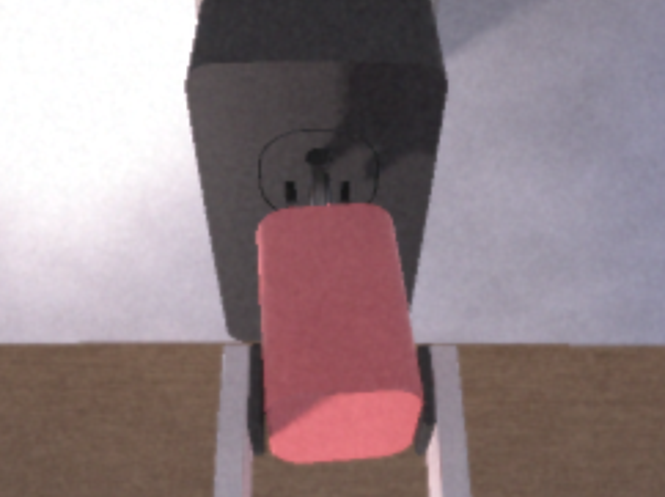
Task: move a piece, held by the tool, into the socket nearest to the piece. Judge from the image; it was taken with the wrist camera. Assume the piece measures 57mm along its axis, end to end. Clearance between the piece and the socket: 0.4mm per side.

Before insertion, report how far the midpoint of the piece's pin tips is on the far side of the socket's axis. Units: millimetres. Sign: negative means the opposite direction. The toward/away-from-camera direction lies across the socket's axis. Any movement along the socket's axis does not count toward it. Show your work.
Tip at (318, 195), socket at (318, 176)
Gap along the axis ≈ 6.7 mm
Pushed straight in, it lands at (318, 173)
Its miss has a component of 2.8 px to the near side
Scale that way ≈ 3.06 px/mm
Offset = 2.8 / 3.06 = 0.9 mm
Answer: -0.9

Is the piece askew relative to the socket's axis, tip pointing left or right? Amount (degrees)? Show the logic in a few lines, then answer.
Tip at (318, 195)
50 mm back along its center line: (340, 396)
If it were straight, that would be at (318, 397)
The difference has a component of 22.0 px right
At about 5.45 px/mm, that's 22.0 / 5.45 = 4.0 mm
Its rear end leans asin(4.0 / 50) = 5° that way, so its tip points left
Answer: left, 5°

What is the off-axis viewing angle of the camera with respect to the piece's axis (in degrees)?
47°

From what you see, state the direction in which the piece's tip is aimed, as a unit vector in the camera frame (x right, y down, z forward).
[-0.08, -0.86, 0.50]

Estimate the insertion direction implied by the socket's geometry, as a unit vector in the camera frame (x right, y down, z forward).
[0.00, -0.87, 0.50]
